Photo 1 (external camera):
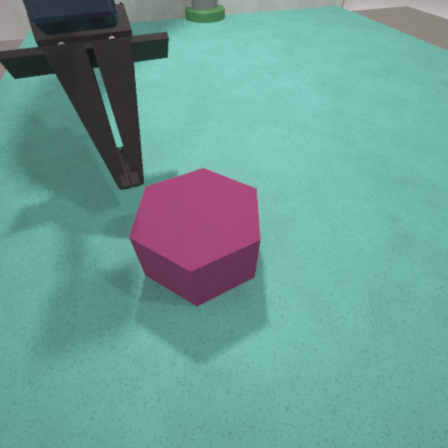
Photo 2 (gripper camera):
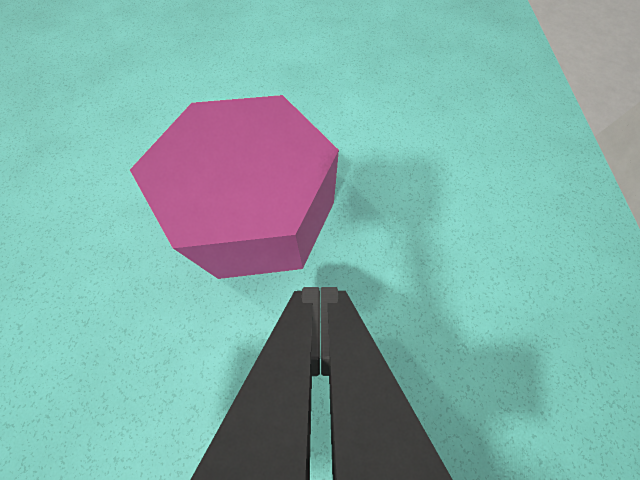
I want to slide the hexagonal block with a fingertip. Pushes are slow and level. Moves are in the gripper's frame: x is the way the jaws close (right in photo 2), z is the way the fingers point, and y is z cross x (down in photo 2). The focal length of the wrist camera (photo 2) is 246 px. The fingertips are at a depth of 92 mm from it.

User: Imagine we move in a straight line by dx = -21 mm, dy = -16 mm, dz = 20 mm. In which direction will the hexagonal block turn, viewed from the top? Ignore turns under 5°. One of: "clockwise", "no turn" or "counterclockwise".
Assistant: no turn
